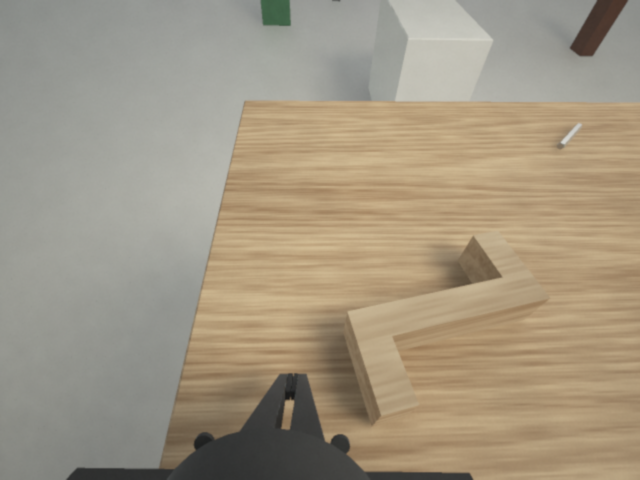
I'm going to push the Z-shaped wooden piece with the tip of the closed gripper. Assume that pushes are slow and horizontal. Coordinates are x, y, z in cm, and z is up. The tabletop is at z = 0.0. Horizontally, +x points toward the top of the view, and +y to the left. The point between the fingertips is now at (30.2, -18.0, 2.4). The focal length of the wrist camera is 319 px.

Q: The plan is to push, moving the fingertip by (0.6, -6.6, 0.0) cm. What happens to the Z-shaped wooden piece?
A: It slides, and turns counterclockwise by about 15° (seen from above).
